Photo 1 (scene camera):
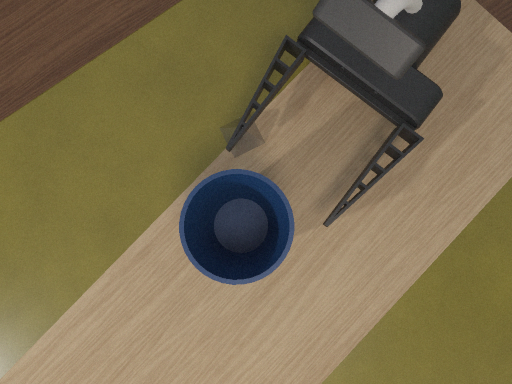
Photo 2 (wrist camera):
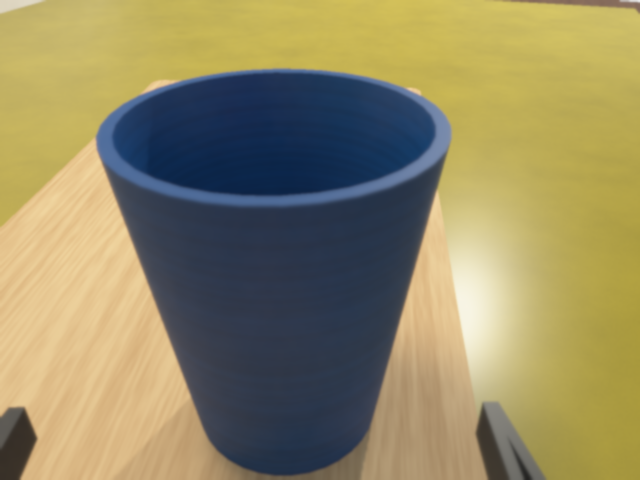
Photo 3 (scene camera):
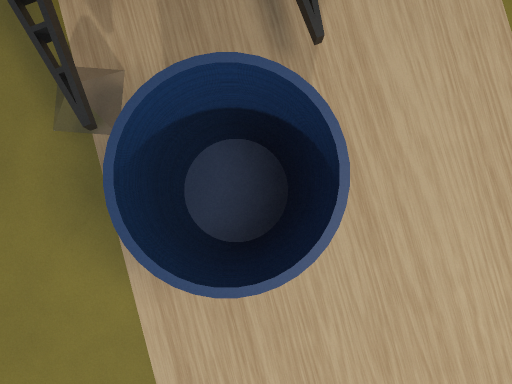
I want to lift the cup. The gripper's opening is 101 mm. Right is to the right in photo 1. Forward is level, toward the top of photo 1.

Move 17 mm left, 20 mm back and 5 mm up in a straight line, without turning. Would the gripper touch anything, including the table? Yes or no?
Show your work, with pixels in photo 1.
Path of the gripper's tip: [276, 187] to [256, 210]
Height above the table: 44 mm to 49 mm
Nothing is in the way.
Answer: No
